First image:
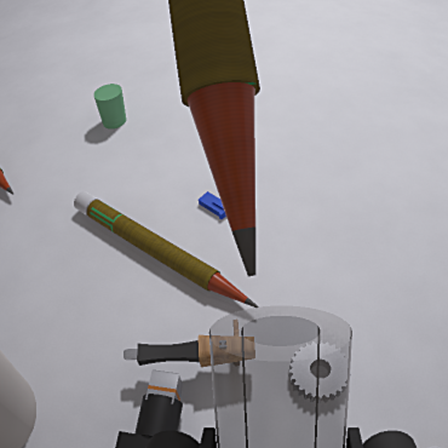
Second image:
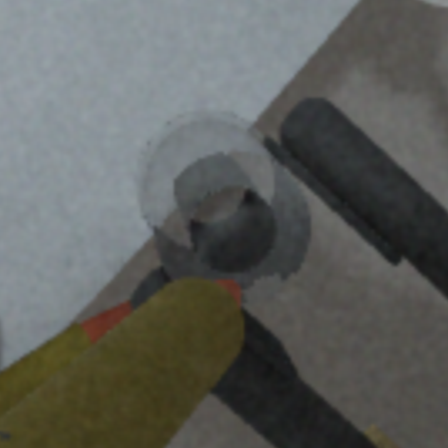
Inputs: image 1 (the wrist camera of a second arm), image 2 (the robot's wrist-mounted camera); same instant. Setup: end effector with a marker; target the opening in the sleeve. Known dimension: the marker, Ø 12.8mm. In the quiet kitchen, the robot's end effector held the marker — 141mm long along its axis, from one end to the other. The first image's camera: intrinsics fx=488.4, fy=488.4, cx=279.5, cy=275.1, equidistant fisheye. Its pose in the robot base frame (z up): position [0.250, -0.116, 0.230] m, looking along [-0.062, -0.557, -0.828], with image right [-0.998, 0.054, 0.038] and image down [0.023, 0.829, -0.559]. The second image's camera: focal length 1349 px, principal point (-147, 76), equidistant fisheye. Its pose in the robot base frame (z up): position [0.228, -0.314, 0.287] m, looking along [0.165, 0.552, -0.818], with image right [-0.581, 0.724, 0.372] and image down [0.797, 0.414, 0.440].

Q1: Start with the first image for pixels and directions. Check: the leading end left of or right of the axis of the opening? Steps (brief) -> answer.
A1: Leading end at (252, 275), opening at (280, 329)
Gap along the axis ≈ 10.5 mm
Pushed straight in, it lands at (253, 338)
Its miss has a component of 27.2 px left
Scale that way ≈ 6.05 px/mm
Offset = 27.2 / 6.05 = 4.5 mm
=> left

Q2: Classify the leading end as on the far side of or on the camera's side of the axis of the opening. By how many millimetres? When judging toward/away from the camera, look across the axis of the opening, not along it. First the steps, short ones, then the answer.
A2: The first image: leading end at (252, 275), opening at (280, 329)
The second image: leading end at (237, 282), opening at (233, 230)
Let g be the gap along the axis, d the offset away from the first image's camera, and s the offset to the right in the first image
s ≈ -4.5 mm
In the first image it looks 8.4 mm out along the axis: 0.92 g + 0.39 d + 0.01 s = 8.4
In the second image it looks 6.9 mm out along the axis: 0.21 g - 0.91 d - 0.36 s = 6.9
Solving: g = 10.6 mm, d = -3.4 mm
=> 3.4 mm to the camera's side

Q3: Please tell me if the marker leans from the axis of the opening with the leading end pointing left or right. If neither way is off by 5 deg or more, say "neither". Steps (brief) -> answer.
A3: Leading end at (252, 275)
30 mm back along its center line: (220, 91)
If it were straight, that would be at (249, 78)
The difference has a component of 31.6 px left
At about 6.52 px/mm, that's 31.6 / 6.52 = 4.8 mm
Its rear end leans asin(4.8 / 30) = 9° that way, so its leading end points right
=> right

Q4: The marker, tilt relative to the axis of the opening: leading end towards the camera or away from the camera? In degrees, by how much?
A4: 14 deg towards
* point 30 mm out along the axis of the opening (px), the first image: (279, 148)
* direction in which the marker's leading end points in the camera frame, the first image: [0.17, 0.98, 0.05]
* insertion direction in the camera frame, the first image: [0.01, 0.96, 0.28]
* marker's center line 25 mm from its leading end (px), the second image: (201, 320)
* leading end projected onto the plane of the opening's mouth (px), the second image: (230, 267)
